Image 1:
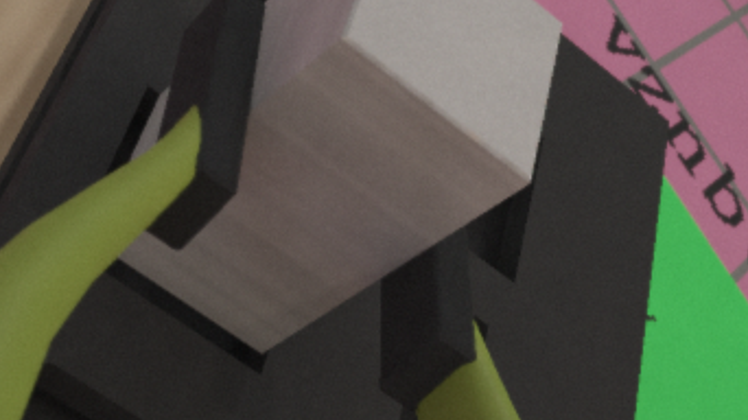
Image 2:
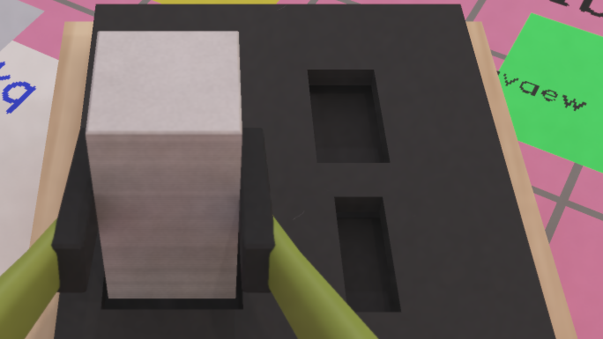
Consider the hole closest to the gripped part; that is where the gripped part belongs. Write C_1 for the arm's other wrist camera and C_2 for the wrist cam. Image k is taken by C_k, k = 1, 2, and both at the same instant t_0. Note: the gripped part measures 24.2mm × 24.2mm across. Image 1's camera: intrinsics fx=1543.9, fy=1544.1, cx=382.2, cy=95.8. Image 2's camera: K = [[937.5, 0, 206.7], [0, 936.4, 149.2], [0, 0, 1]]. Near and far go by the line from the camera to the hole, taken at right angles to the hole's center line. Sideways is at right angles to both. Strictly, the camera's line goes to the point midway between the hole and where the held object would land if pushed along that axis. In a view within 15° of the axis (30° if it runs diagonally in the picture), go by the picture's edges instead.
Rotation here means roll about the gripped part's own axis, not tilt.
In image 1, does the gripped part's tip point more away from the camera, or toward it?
away
